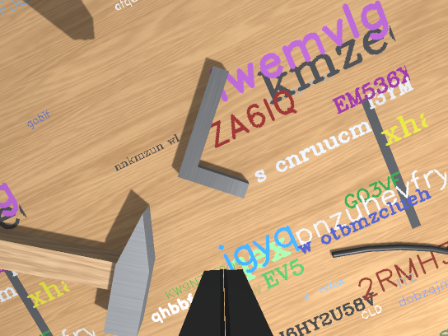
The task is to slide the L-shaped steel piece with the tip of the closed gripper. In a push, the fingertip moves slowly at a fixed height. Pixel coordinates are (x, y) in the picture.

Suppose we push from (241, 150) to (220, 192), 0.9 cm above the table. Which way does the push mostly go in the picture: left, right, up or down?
down

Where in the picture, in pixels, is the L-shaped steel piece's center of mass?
(208, 143)

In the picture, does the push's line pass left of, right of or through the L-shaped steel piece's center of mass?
Right of it

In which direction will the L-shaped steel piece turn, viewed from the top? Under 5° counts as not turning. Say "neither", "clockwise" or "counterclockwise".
clockwise
